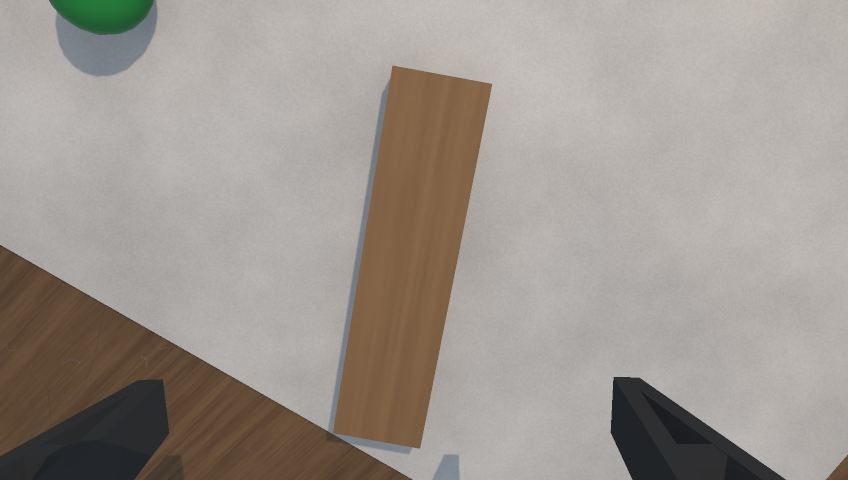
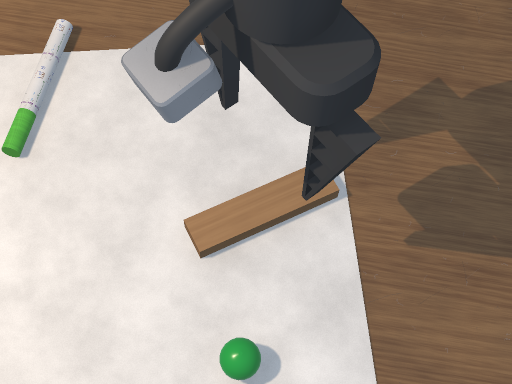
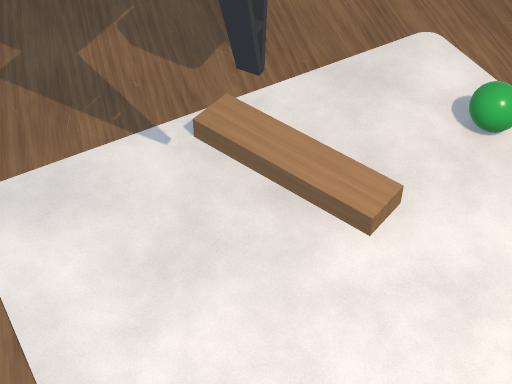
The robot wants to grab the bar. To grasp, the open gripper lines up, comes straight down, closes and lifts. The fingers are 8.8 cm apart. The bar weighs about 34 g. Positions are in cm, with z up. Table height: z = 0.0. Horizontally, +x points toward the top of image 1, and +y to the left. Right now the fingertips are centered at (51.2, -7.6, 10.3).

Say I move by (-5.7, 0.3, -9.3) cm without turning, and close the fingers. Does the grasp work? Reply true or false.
true
